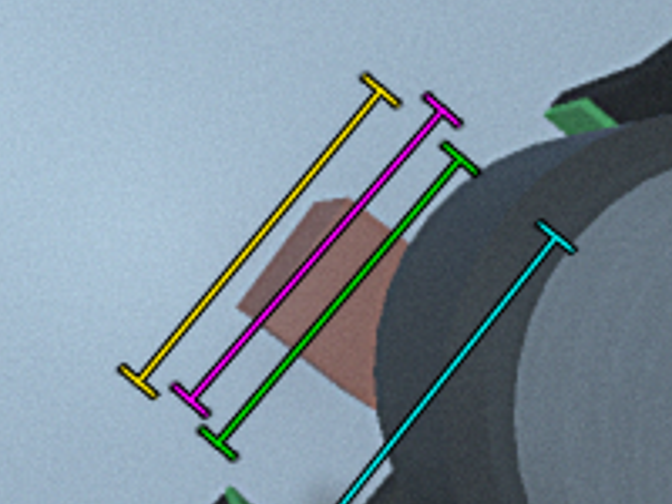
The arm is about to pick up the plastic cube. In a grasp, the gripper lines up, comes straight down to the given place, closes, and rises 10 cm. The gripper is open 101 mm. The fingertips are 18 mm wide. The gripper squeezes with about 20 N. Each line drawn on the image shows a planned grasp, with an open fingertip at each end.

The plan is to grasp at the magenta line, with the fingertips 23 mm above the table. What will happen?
It's held firmly, and lifts cleanly.
